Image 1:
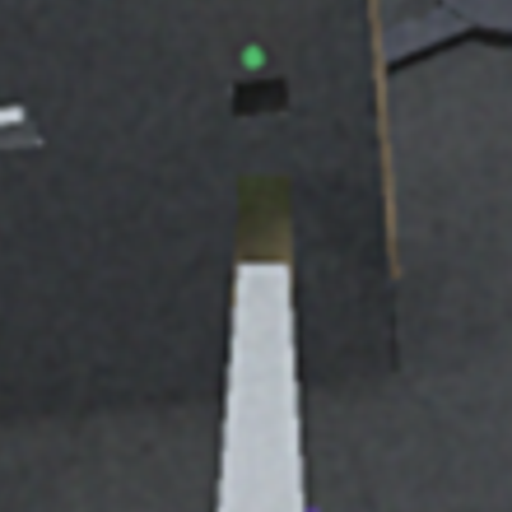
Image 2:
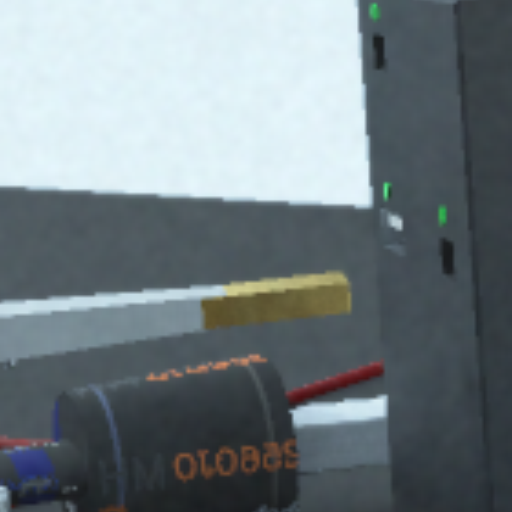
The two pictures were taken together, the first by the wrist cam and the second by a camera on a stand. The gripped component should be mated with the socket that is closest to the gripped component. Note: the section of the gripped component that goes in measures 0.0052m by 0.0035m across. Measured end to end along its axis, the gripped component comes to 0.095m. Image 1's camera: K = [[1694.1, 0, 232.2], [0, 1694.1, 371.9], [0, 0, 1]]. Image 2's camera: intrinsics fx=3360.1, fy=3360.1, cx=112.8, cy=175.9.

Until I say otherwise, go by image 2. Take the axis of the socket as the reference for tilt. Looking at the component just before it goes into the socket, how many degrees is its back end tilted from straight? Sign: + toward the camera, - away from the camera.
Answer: -3°
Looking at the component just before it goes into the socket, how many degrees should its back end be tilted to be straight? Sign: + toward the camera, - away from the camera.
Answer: +3°
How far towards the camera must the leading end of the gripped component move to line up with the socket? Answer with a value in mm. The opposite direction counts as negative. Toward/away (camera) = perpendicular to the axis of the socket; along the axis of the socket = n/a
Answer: +1
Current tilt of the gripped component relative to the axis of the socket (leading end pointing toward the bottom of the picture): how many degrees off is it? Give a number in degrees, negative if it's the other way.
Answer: -1
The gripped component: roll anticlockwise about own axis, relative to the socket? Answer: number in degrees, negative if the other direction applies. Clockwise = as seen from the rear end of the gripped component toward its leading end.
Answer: -7
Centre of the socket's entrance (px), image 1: [258, 98]
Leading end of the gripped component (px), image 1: [264, 187]
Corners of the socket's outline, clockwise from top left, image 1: [227, 84], [285, 77], [289, 112], [232, 118]
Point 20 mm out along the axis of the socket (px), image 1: [266, 215]
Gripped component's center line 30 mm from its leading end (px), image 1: [262, 404]
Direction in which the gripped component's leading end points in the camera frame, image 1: [0.02, -0.69, 0.72]
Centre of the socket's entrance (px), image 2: [447, 258]
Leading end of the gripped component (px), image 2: [346, 291]
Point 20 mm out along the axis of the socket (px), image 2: [274, 275]
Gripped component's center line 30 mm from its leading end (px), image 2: [84, 322]
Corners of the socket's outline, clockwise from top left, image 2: [440, 237], [452, 243], [455, 280], [443, 274]
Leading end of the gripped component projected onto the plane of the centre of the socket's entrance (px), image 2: [448, 281]
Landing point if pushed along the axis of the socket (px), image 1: [259, 120]
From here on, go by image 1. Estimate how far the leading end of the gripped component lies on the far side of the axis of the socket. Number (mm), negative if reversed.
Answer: +3
